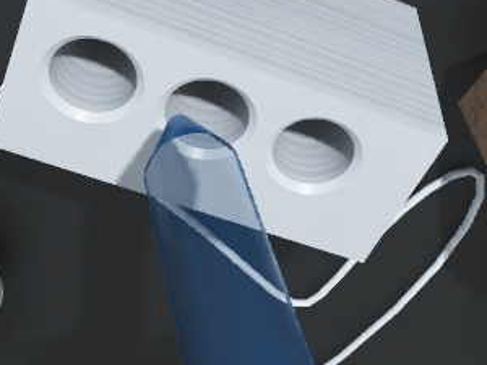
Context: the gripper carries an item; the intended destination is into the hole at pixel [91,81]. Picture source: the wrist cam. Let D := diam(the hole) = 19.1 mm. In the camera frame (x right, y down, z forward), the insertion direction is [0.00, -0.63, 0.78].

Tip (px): (178, 124)
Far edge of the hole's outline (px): (85, 115)
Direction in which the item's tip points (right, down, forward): [-0.25, -0.60, 0.76]
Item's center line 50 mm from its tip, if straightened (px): (152, 313)
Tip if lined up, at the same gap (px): (78, 129)
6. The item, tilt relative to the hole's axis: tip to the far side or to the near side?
Far side
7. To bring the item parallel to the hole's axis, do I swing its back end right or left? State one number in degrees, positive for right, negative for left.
-13.3
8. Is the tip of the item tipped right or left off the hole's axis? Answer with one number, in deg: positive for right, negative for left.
-13.3
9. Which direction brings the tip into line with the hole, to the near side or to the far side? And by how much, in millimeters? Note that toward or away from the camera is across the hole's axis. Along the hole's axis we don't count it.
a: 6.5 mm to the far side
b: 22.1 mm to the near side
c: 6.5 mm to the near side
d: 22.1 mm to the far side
a
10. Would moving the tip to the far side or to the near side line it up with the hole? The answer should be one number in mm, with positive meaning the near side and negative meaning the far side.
-6.5
